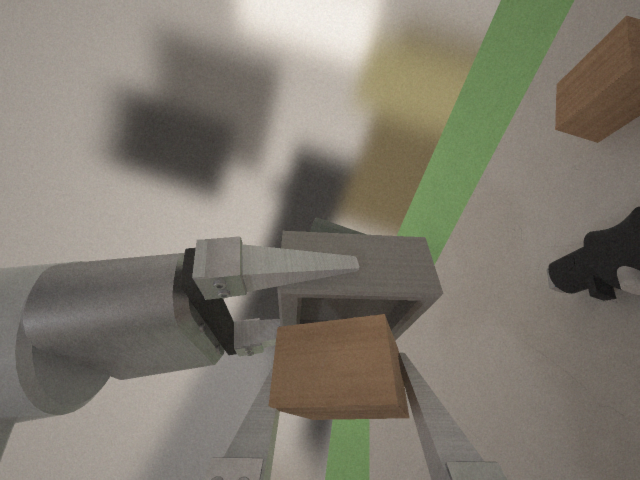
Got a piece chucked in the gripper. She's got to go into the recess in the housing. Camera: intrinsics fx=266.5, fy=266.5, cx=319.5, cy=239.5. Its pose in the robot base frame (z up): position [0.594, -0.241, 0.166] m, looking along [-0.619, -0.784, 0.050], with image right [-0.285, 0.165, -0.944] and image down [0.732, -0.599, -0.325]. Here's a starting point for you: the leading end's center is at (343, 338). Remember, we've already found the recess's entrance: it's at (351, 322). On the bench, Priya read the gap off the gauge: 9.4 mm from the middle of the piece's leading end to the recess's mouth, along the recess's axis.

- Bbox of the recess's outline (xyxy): [298, 299, 420, 339]
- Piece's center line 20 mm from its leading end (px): (344, 380)
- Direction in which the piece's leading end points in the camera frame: [0.01, -0.78, 0.62]
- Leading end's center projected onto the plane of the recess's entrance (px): (341, 320)
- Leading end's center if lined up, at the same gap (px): (352, 339)
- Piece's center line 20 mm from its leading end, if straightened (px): (345, 381)

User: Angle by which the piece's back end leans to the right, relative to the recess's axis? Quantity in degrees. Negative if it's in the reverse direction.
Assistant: -1.4

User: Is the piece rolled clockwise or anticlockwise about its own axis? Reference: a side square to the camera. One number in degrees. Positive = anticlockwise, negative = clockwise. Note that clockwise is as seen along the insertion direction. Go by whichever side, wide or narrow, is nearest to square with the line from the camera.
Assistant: 14.7

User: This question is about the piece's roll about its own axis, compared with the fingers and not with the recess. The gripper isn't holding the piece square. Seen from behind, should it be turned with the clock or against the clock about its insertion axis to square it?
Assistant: It should be turned with the clock.

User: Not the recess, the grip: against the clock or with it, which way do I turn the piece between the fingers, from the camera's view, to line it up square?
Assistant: with

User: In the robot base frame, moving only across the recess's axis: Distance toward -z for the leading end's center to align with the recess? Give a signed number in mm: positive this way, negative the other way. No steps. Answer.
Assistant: 5.5

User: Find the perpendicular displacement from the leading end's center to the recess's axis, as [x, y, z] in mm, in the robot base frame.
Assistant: [-1.8, -1.9, -5.5]

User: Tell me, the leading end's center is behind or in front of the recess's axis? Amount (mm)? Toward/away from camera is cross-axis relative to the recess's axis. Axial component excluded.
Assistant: 3.3 mm in front

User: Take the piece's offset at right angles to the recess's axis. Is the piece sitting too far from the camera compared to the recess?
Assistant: No

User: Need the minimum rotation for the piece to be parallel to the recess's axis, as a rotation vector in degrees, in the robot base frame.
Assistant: [0, 2, -1]

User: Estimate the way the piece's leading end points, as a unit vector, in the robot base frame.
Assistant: [-0.96, -0.01, 0.27]

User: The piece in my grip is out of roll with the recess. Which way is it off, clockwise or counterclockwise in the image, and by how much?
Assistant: Counterclockwise, by 24.5°.

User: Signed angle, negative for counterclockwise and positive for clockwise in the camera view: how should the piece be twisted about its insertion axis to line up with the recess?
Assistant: 24.5°
